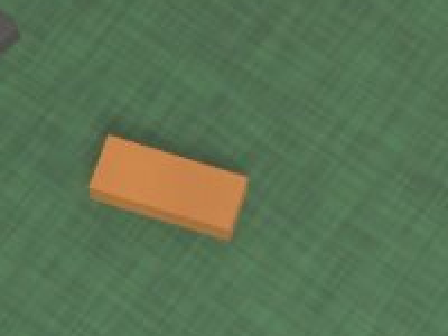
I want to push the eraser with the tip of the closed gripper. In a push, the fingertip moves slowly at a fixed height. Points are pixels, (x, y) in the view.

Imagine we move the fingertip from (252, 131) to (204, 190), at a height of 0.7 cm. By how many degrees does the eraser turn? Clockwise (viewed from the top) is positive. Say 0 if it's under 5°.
29
